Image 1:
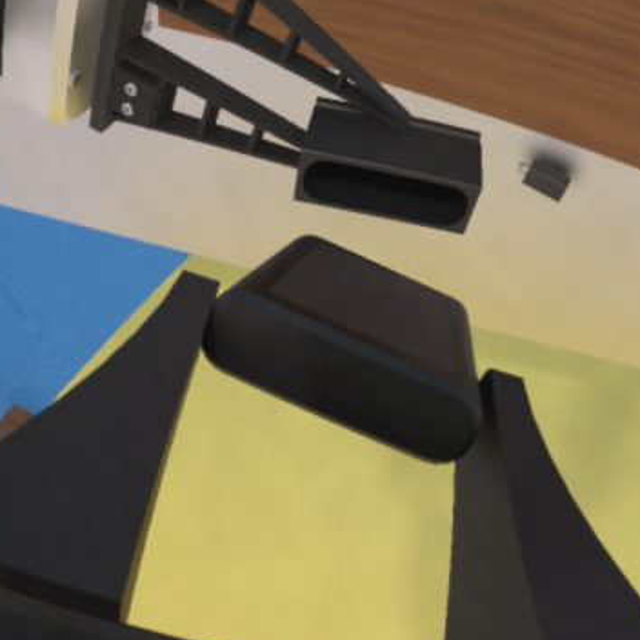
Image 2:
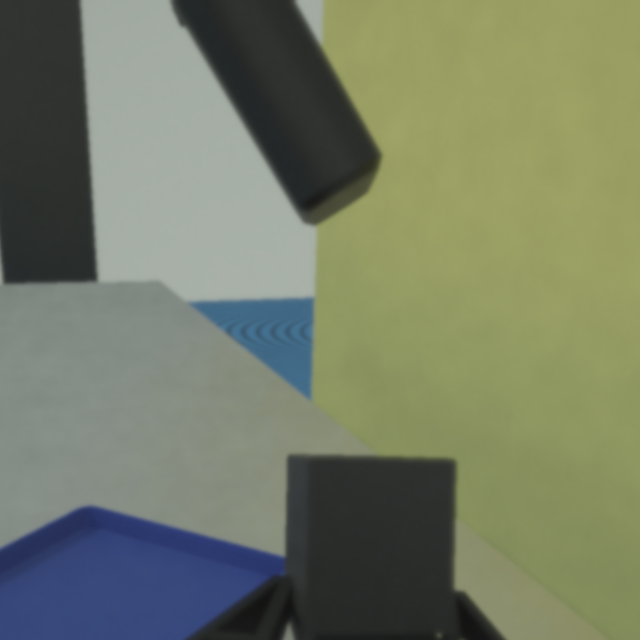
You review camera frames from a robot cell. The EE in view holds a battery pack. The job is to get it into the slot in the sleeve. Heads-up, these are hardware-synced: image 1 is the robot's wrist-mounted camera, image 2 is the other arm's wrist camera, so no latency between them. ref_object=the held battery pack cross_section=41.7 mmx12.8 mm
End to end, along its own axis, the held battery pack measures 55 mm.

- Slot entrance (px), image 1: [385, 194]
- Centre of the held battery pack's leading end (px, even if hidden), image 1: [375, 292]
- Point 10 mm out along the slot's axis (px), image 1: [382, 220]
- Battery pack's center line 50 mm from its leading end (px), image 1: [343, 372]
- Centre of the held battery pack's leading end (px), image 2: [342, 201]
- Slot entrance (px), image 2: [356, 455]
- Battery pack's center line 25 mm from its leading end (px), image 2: [247, 39]
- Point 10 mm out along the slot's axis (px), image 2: [357, 385]
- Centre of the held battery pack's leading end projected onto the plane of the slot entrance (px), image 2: [336, 455]
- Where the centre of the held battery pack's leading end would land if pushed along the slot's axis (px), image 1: [388, 185]

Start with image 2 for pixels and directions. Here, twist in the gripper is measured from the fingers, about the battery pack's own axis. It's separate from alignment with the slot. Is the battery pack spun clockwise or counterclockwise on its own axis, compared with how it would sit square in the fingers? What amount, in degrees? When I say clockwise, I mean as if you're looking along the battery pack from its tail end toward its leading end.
Clockwise, 3 degrees

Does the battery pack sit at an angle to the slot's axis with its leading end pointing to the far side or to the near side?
Far side

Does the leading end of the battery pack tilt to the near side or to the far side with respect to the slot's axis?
Far side

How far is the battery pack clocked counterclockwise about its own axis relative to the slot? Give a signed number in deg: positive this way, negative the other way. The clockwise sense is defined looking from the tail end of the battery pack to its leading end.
-10

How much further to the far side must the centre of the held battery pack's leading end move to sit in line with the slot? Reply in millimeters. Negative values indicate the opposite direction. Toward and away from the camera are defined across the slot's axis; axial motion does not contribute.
0.3

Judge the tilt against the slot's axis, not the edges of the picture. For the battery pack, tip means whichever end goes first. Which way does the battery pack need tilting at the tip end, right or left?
Left

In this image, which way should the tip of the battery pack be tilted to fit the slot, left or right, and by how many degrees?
Left, 32 degrees

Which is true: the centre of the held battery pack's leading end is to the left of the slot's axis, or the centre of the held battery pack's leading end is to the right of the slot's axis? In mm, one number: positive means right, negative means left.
-2.8
